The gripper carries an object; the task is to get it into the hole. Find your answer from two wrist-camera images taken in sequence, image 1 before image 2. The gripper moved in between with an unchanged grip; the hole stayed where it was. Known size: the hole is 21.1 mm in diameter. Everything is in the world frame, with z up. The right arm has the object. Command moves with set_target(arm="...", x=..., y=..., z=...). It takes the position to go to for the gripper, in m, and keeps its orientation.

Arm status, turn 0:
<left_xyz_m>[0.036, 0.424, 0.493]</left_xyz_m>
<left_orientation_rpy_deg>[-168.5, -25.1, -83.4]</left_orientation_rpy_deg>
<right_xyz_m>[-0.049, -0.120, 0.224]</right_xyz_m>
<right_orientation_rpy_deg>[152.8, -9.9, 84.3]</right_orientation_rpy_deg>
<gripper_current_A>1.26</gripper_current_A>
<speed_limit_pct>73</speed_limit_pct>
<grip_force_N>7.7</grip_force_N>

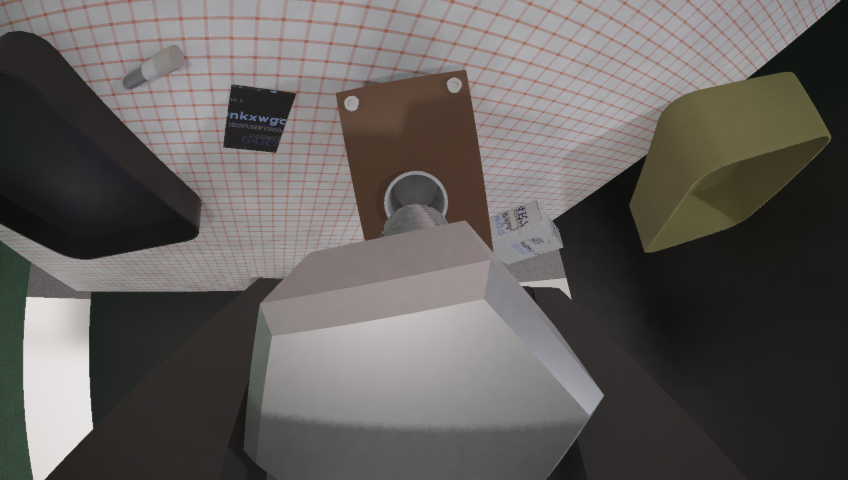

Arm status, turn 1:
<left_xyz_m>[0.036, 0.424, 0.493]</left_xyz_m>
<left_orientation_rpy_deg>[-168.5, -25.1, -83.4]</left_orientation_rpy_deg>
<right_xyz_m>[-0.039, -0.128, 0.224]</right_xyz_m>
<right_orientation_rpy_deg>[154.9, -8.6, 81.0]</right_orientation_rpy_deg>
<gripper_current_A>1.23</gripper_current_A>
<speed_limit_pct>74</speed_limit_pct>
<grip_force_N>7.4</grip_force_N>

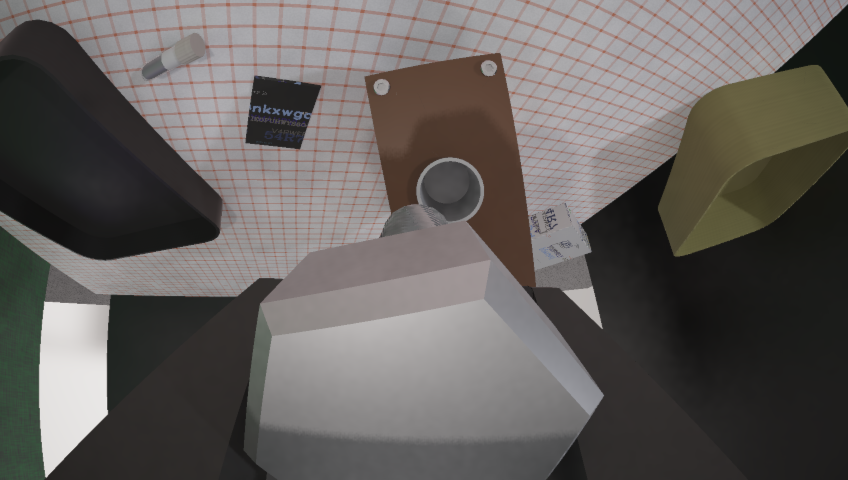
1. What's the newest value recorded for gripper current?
1.23 A
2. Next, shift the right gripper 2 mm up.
set_target(arm="right", x=-0.039, y=-0.128, z=0.226)
